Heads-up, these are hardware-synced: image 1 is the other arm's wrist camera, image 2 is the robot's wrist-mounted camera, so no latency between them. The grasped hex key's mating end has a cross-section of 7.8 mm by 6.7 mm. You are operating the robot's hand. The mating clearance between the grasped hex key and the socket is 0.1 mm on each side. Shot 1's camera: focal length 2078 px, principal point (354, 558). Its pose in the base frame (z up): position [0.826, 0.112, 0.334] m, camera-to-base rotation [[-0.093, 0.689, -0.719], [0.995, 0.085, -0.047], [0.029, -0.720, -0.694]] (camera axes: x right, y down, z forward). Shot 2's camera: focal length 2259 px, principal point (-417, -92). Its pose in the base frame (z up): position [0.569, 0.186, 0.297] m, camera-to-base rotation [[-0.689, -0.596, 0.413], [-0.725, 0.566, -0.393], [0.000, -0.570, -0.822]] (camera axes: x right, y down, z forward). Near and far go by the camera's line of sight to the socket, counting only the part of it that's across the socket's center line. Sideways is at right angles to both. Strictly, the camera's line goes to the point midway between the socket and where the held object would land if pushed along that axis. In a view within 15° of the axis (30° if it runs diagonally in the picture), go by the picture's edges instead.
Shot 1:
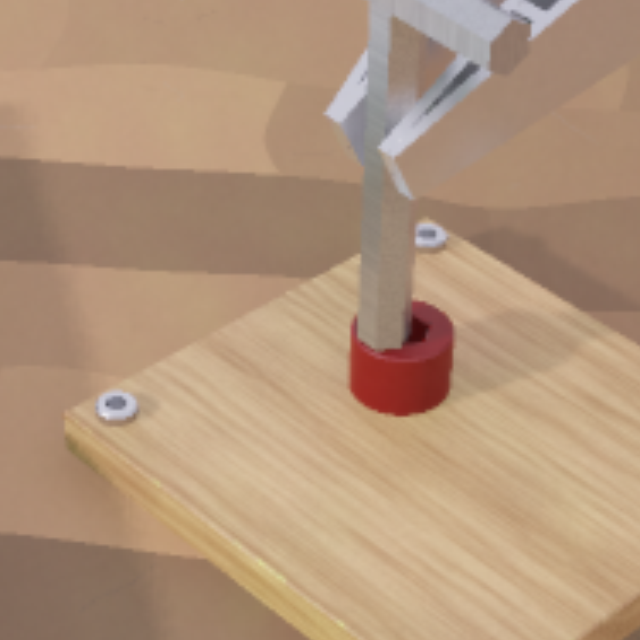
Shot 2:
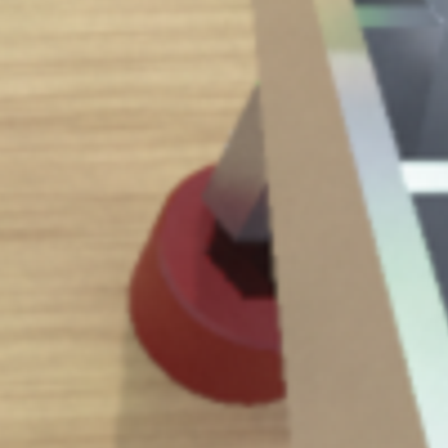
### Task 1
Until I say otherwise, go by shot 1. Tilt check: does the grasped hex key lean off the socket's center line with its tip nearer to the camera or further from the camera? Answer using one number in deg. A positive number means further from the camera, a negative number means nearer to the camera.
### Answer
0
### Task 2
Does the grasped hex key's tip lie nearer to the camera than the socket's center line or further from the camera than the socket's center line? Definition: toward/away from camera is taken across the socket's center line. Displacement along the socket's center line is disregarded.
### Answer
Nearer
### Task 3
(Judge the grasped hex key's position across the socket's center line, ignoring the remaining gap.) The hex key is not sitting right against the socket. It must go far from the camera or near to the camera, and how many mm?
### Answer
Far from the camera, by 3 mm.
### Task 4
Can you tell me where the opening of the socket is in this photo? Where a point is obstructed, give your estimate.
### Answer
(402, 327)
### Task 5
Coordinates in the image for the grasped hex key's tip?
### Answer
(383, 337)
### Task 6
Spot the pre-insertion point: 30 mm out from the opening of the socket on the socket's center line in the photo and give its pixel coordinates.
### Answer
(412, 150)
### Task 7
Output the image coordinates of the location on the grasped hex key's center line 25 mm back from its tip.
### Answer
(390, 191)
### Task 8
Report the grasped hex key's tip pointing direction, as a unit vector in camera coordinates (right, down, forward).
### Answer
[-0.03, 0.72, 0.69]
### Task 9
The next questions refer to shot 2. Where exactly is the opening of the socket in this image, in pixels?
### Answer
(263, 249)
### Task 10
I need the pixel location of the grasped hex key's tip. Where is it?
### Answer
(253, 201)
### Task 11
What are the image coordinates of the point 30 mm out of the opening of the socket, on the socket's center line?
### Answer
(386, 27)
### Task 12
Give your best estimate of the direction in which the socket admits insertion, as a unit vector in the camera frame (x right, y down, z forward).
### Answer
[0.00, 0.57, 0.82]
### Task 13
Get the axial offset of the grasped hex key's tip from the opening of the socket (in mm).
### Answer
0
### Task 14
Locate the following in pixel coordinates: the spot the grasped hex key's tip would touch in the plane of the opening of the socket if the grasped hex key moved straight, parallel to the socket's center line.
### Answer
(252, 202)
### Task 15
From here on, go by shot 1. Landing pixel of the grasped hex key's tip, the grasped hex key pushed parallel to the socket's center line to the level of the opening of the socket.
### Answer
(383, 338)
